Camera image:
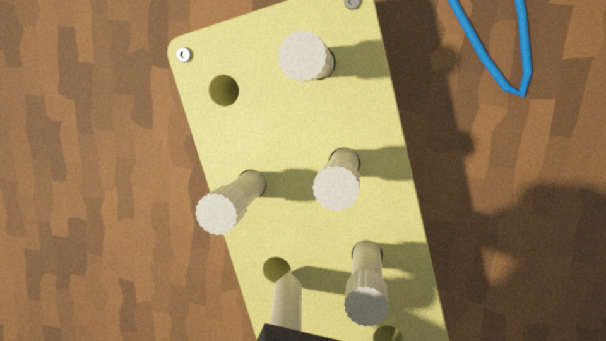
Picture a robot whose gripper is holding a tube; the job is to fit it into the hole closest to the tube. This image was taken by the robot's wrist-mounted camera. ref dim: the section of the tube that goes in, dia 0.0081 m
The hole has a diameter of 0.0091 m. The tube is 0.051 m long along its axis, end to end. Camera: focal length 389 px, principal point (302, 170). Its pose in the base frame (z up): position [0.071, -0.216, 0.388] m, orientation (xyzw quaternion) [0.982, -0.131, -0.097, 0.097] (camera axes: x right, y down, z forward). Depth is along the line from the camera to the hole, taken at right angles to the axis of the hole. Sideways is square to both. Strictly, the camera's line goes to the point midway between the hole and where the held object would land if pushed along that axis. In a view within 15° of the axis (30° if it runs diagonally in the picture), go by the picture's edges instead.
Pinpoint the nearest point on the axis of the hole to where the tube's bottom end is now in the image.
(276, 271)
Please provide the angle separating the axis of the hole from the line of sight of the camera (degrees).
30°
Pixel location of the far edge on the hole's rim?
(271, 282)
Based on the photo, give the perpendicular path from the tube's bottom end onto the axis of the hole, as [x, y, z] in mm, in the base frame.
[-3.4, 2.2, 0.0]
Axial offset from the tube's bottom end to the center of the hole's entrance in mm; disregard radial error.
0.3 mm
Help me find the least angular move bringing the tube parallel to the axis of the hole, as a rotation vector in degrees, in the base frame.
[-6, -8, 0]
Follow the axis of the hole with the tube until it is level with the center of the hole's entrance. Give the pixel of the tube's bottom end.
(289, 274)
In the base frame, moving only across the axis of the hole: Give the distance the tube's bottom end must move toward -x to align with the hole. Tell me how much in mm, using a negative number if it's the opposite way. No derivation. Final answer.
3.4
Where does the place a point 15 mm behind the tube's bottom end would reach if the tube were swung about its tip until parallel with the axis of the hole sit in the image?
(277, 301)
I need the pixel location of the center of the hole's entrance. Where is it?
(277, 270)
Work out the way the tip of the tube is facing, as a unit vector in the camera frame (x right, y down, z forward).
[0.00, -0.28, 0.96]
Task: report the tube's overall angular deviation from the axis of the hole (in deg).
10°
